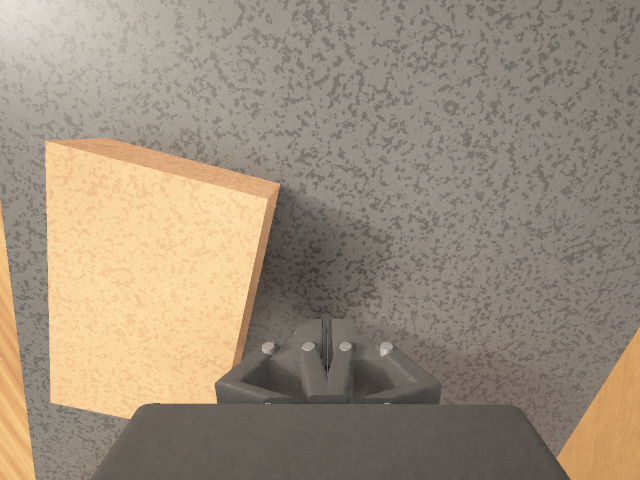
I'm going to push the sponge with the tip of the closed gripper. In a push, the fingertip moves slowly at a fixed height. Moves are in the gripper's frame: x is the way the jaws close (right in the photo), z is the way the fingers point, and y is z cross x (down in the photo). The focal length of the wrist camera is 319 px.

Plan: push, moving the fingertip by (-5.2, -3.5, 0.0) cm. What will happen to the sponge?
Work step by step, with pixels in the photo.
The push goes from (327, 338) to (202, 267).
In the photo, it goes mostly left.
The center of mass is at (164, 293). Projected to the push's height, it's at (167, 290).
The push's line passes above the center of mass.
Pushing left, above the center of mass, turns it counterclockwise.
Answer: It slides, and turns counterclockwise by about 20° (seen from above).
